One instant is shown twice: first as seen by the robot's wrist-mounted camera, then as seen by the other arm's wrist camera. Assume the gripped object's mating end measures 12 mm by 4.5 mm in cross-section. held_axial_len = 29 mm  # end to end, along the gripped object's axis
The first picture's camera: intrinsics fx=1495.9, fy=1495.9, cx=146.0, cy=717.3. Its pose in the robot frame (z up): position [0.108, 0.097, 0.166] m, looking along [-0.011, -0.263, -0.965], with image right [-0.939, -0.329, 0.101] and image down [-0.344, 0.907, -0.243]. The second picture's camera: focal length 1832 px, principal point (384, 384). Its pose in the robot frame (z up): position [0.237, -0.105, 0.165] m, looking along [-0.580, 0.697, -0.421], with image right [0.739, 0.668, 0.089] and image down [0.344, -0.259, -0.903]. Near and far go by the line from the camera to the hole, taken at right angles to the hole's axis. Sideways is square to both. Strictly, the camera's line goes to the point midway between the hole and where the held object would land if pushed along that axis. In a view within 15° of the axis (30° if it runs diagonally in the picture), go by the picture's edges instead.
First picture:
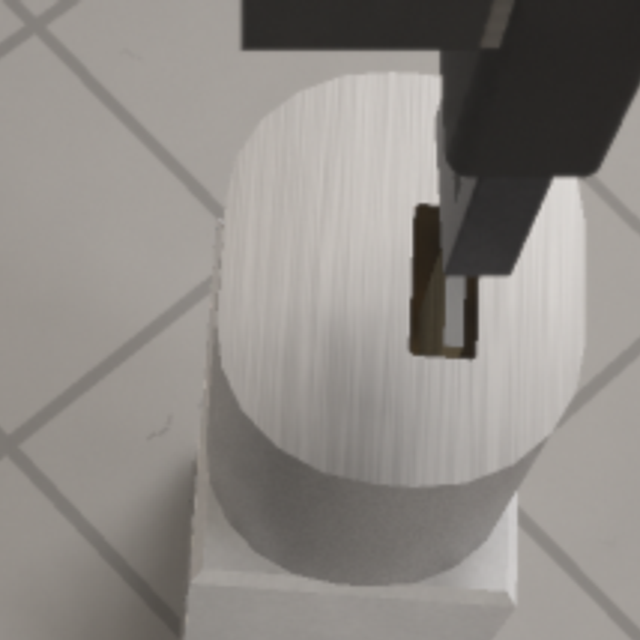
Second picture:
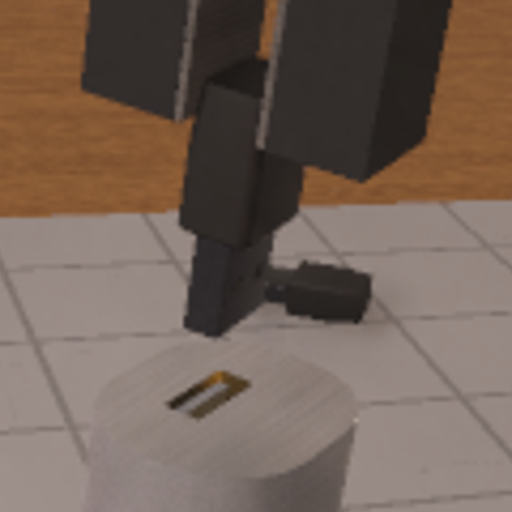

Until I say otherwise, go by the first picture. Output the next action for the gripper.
Turn the gripped object 4° clockwise, as seen from its tail end. Then guide it straight in.
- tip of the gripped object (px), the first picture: (472, 197)
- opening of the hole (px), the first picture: (445, 280)
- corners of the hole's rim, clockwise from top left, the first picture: (413, 203), (481, 207), (477, 360), (408, 355)
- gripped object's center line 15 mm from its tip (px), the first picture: (528, 40)
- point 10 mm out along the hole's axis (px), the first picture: (474, 199)
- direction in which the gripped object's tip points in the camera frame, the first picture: [0.00, 0.25, 0.97]
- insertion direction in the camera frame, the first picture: [0.00, 0.25, 0.97]
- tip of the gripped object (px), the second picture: (223, 317)
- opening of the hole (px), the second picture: (210, 394)
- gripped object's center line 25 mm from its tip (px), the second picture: (255, 113)
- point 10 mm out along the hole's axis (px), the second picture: (221, 318)
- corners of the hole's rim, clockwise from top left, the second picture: (163, 404), (220, 369), (254, 383), (199, 420)
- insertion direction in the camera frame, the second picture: [-0.18, 0.87, 0.46]
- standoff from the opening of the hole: 10.3 mm
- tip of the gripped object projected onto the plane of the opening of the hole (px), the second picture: (211, 394)
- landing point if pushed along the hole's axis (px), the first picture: (442, 280)

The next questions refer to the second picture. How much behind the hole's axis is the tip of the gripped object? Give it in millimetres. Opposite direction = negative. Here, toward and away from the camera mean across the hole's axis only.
-0.1
